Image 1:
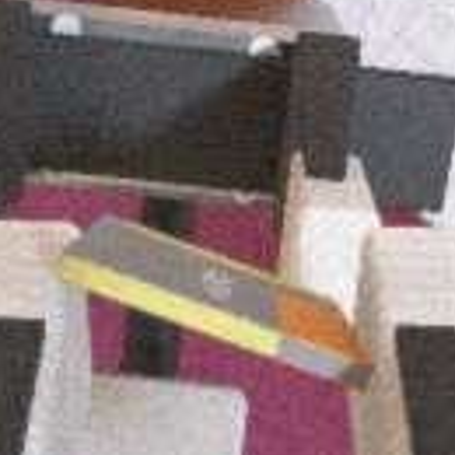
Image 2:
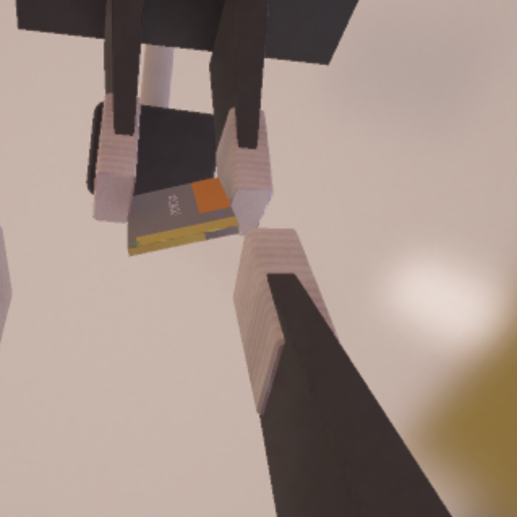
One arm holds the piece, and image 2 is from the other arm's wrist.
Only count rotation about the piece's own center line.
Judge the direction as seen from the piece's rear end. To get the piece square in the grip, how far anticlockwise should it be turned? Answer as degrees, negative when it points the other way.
+20
